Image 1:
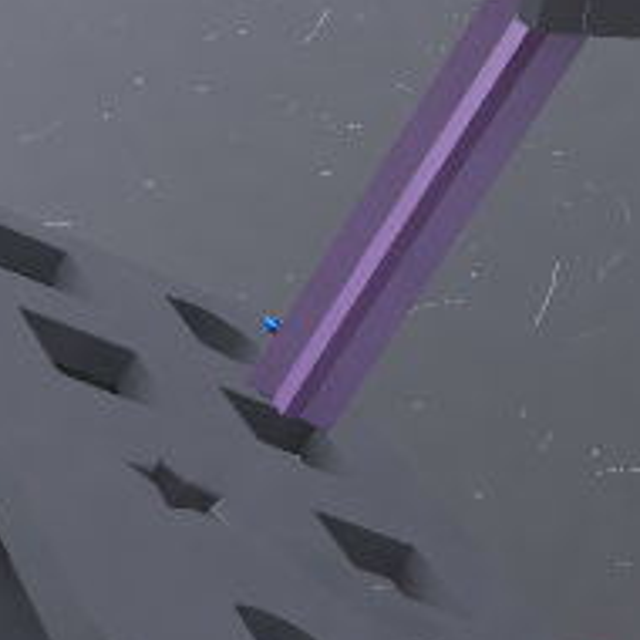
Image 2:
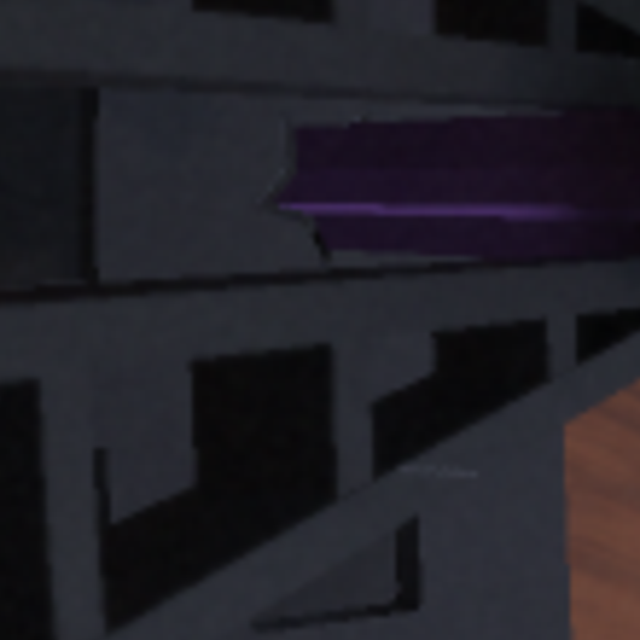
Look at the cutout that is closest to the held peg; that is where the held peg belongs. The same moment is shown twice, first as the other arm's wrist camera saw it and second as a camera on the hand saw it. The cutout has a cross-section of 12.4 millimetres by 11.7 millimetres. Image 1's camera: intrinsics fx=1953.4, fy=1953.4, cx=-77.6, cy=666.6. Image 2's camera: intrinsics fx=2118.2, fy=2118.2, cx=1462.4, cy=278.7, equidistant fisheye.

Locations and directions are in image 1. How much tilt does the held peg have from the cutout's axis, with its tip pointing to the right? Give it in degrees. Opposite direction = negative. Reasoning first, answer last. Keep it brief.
Tip at (288, 405)
30 mm back along its center line: (458, 140)
If it were straight, that would be at (458, 140)
The difference has a component of 0.0 px to the right
At about 10.63 px/mm, that's 0.0 / 10.63 = 0.0 mm
Its rear end leans asin(0.0 / 30) = 0° that way
Answer: 0

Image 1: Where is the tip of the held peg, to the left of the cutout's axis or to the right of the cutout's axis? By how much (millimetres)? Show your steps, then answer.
Tip at (288, 405), cutout at (182, 489)
Gap along the axis ≈ 12.4 mm
Pushed straight in, it lands at (225, 504)
Its miss has a component of 44.5 px to the right
Scale that way ≈ 9.69 px/mm
Offset = 44.5 / 9.69 = 4.6 mm
Answer: 4.6 mm right

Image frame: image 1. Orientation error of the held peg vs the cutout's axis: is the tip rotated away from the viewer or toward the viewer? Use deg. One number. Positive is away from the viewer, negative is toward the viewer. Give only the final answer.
0

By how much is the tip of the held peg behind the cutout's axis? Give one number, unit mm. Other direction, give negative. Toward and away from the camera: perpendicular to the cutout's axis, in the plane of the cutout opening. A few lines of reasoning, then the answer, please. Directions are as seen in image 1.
Image 1: tip at (288, 405), cutout at (182, 489)
Image 2: tip at (327, 182), cutout at (324, 181)
Let g be the gap along the axis, d the offset away from image 1's camera, and s the offset to the right in image 1
s ≈ 4.6 mm
In image 1 it looks 12.8 mm out along the axis: 0.95 g + 0.31 d = 12.8
In image 2 it looks 0.0 mm across the axis (down is positive): 0.82 d - 0.57 s = 0.0
Solving: g = 12.4 mm, d = 3.2 mm
Answer: 3.2

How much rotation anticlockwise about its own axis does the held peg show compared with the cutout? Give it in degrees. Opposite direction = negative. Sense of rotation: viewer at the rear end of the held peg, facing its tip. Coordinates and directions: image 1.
0
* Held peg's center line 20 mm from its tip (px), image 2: (445, 181)
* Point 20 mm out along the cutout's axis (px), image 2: (432, 181)
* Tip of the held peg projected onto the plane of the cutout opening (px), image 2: (265, 182)
